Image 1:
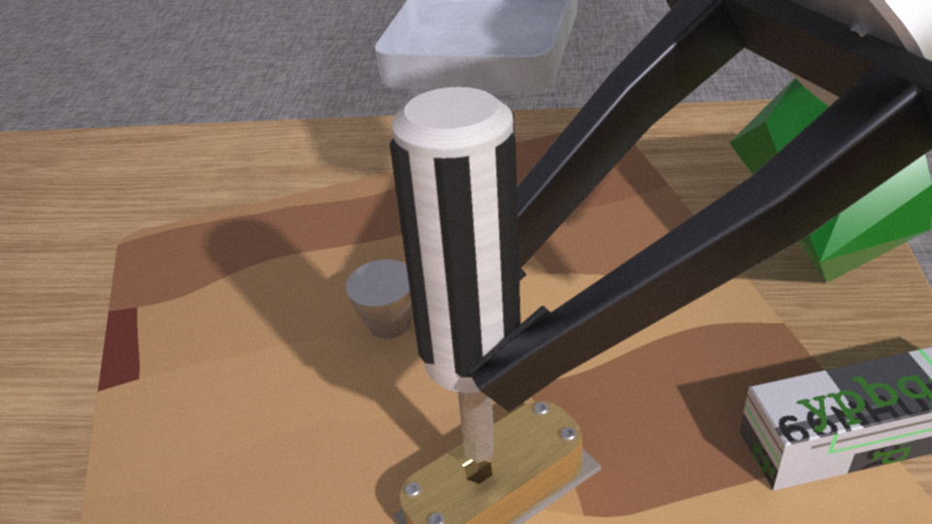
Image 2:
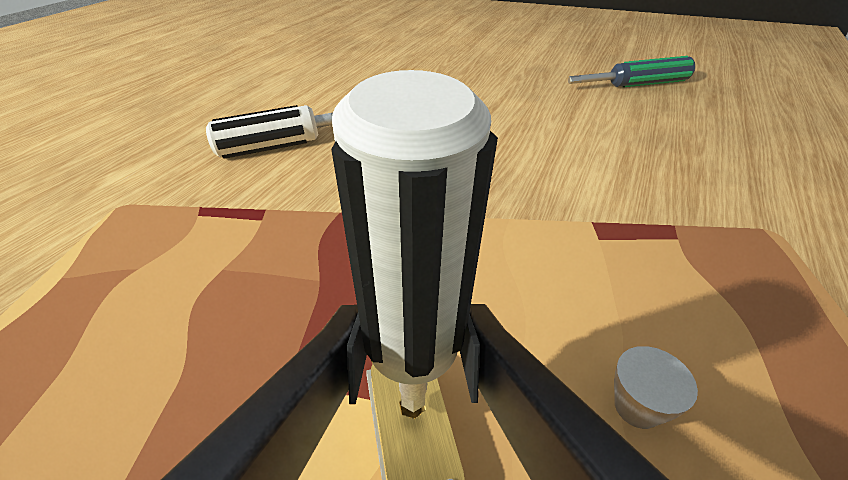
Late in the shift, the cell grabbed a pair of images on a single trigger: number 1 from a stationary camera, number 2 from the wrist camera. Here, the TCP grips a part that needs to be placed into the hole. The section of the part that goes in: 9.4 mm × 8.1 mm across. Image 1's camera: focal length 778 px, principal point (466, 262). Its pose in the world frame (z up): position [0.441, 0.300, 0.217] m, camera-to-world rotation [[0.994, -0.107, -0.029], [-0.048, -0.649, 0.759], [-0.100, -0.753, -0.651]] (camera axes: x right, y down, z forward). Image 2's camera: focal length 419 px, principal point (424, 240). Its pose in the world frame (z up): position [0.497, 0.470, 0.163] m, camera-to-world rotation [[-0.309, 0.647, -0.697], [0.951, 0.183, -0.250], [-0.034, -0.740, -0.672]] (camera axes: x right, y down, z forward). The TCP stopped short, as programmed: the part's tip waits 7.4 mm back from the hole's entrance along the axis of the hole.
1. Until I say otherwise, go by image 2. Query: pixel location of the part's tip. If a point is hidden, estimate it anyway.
(413, 399)
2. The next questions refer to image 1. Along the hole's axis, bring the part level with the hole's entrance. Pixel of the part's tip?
(482, 467)
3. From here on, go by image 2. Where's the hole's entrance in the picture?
(412, 405)
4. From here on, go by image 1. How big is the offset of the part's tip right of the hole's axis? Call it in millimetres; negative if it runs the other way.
+1.6
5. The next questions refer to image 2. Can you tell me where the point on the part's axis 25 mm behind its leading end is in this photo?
(413, 365)
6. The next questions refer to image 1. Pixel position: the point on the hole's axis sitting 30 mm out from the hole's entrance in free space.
(463, 403)
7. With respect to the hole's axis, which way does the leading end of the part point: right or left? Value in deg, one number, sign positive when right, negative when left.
-4
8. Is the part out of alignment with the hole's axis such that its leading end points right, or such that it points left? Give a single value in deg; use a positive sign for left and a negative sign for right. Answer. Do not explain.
+4
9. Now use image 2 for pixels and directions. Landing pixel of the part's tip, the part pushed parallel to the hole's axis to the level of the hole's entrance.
(412, 409)
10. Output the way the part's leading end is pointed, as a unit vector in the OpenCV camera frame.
[-0.02, 0.70, 0.71]
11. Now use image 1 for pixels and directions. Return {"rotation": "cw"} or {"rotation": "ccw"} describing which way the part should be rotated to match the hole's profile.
{"rotation": "ccw"}
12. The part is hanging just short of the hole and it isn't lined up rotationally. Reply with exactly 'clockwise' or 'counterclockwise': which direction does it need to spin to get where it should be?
counterclockwise
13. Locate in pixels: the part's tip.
(479, 451)
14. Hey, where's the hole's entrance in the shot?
(477, 470)
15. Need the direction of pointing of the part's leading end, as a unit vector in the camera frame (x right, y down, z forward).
[0.06, 0.80, 0.60]
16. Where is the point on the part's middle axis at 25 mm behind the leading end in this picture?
(474, 394)
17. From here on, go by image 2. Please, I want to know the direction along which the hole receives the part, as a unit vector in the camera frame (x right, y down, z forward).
[-0.04, 0.75, 0.66]
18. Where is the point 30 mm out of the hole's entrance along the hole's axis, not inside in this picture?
(413, 359)
